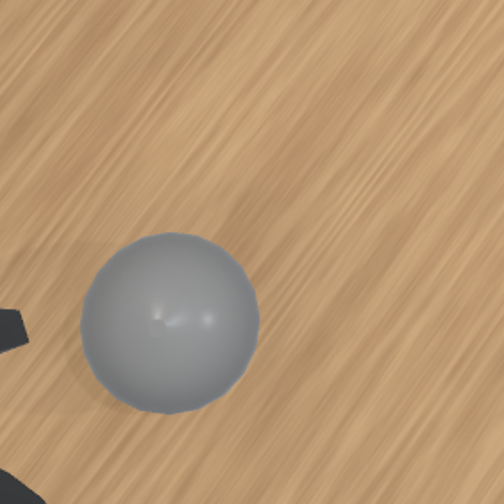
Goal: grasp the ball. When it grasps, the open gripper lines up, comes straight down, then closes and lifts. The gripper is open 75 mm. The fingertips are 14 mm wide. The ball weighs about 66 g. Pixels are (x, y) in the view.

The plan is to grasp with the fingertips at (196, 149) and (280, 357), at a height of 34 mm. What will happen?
A finger catches its edge, and pushes it aside.
